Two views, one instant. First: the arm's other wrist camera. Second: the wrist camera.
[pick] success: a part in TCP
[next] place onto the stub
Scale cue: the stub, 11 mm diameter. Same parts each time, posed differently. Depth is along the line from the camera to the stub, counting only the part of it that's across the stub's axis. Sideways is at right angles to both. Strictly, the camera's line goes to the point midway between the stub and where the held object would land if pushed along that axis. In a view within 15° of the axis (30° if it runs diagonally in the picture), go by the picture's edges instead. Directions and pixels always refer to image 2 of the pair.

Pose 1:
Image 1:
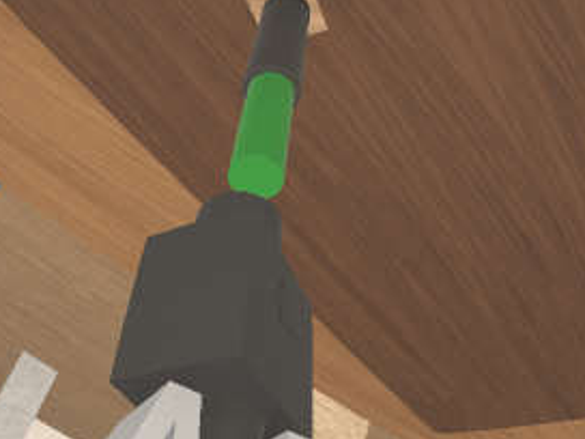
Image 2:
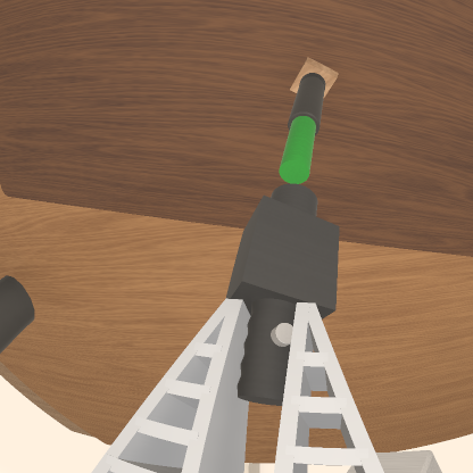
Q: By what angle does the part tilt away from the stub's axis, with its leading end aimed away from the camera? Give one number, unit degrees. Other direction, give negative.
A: -3
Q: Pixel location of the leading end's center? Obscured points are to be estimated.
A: (294, 200)

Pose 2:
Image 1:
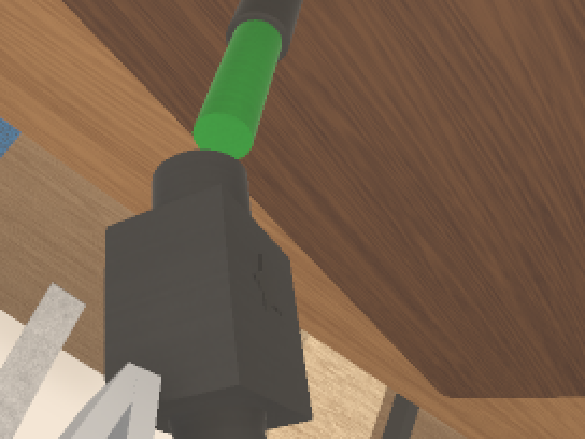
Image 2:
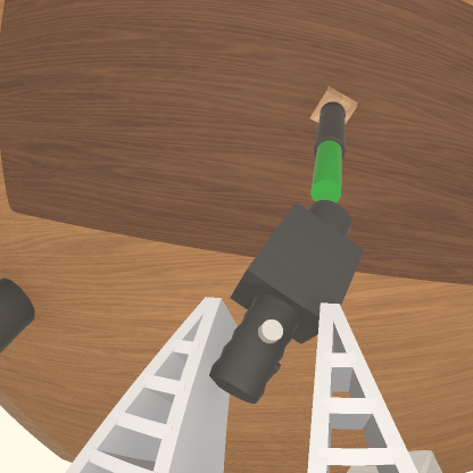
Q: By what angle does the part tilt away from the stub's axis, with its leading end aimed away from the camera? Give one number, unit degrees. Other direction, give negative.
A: -2
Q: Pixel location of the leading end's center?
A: (329, 218)

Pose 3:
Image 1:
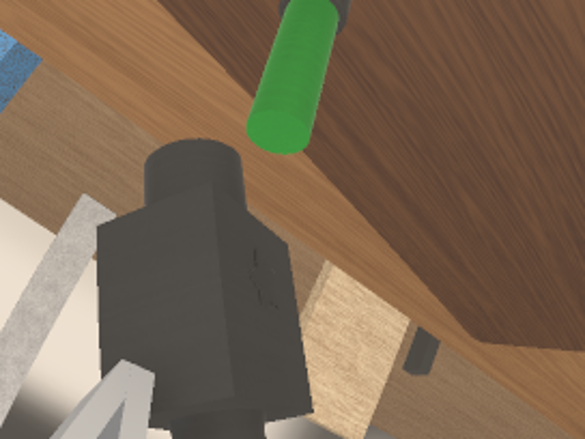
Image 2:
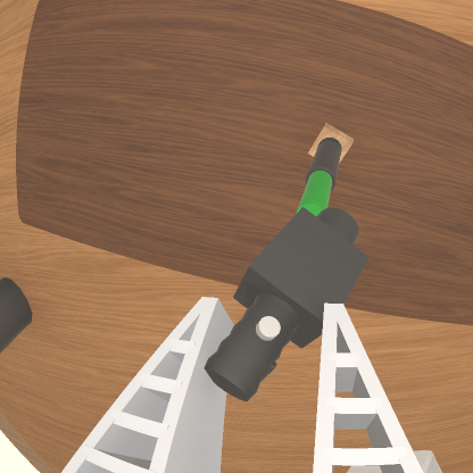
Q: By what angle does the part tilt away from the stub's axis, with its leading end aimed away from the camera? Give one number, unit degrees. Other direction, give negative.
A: -9
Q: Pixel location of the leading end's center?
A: (337, 226)

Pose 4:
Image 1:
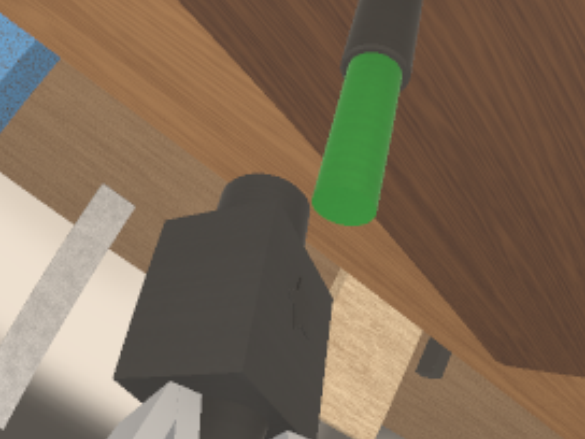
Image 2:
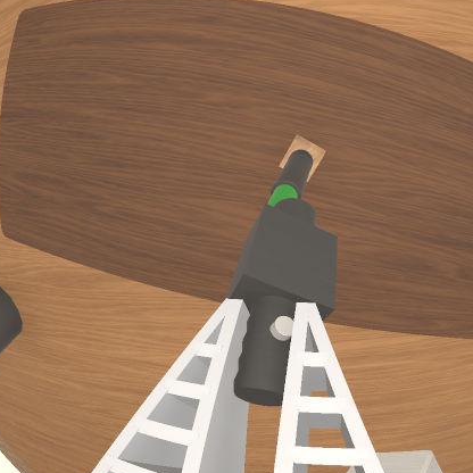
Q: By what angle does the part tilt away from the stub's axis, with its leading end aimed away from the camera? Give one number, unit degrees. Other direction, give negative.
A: -10
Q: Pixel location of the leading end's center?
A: (293, 215)

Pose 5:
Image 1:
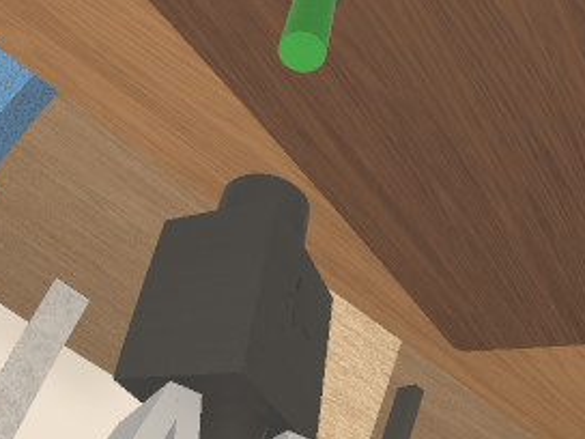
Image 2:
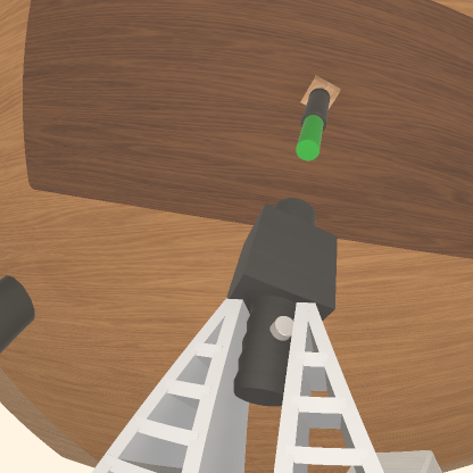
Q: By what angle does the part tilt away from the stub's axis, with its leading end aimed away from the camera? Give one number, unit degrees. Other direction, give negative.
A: 0
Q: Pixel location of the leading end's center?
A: (293, 215)
